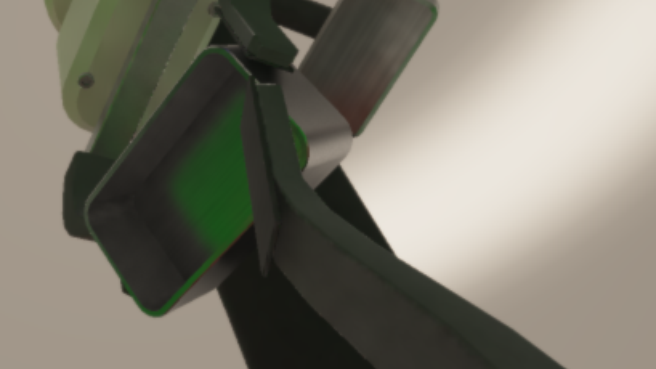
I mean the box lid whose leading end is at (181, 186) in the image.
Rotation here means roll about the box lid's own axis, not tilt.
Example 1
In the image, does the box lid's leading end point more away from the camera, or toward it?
Toward

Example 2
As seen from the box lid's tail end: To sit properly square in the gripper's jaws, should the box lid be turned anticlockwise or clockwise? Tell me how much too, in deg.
12° clockwise

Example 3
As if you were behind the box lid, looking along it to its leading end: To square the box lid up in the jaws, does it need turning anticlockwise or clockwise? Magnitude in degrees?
12° clockwise
